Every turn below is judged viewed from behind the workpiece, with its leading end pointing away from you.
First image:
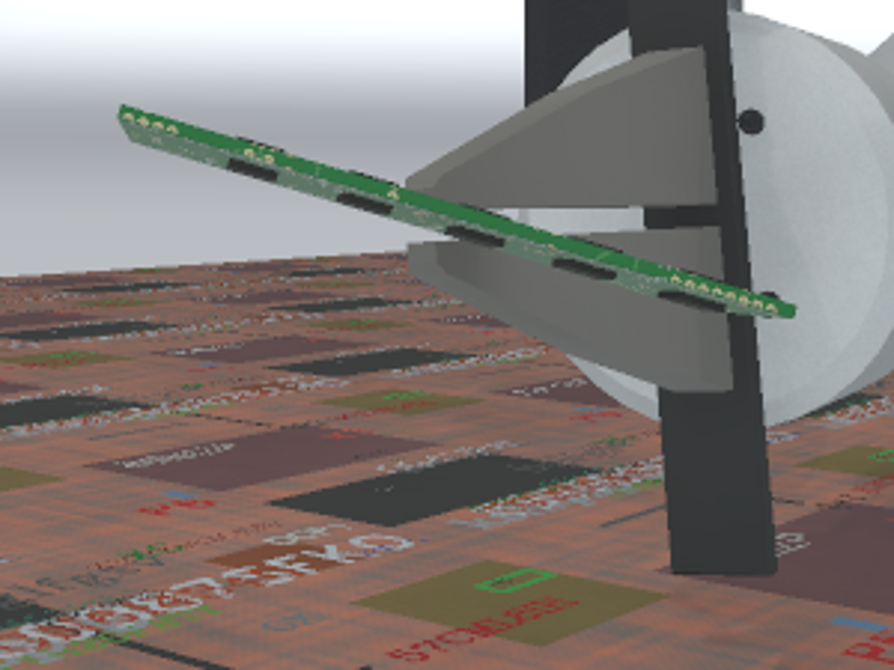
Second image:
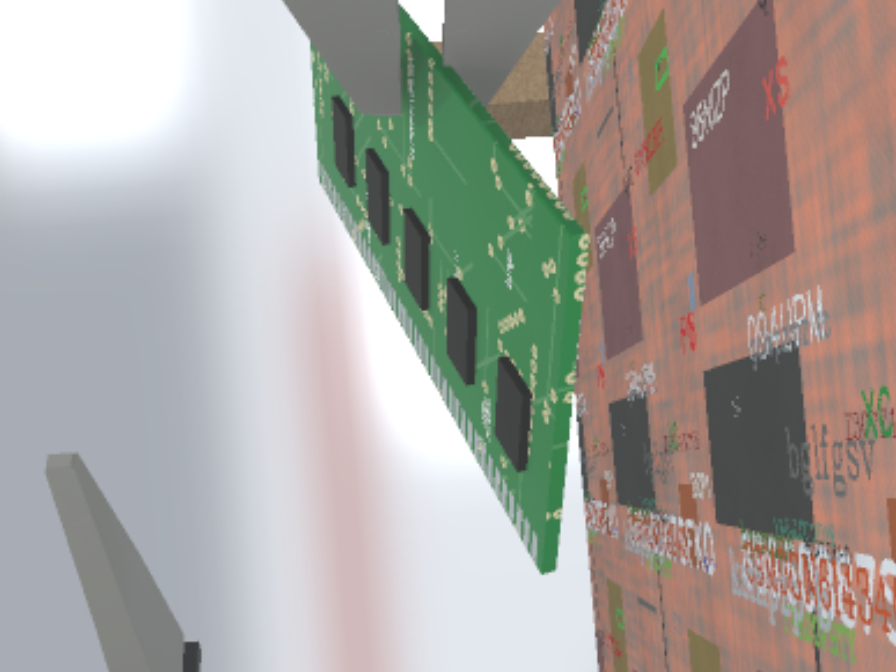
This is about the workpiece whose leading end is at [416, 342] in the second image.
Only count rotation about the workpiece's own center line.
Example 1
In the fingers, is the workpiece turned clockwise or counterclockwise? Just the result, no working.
counterclockwise
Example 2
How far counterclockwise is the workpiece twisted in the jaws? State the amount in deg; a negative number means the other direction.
+19.3
